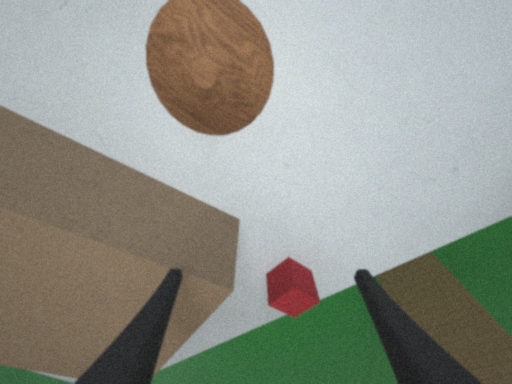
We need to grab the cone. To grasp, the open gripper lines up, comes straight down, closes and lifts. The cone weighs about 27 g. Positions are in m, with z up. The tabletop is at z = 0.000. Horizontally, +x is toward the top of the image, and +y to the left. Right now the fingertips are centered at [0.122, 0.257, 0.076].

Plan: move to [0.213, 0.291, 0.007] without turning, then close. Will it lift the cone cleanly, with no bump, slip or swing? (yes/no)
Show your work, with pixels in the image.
Open fingertips: [130, 75] and [288, 79]
Their height above the table: 0.007 m
Way in: clear.
The fingers overlap it by 0.016 m from their tips.
They meet a corner or a slope.
That's too steep for friction to hold.
Answer: no

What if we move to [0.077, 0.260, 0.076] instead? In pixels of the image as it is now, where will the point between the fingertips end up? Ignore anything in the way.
[262, 317]

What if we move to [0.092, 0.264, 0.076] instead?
[256, 305]

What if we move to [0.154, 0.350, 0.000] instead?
[144, 163]

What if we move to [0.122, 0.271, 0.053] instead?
[243, 242]
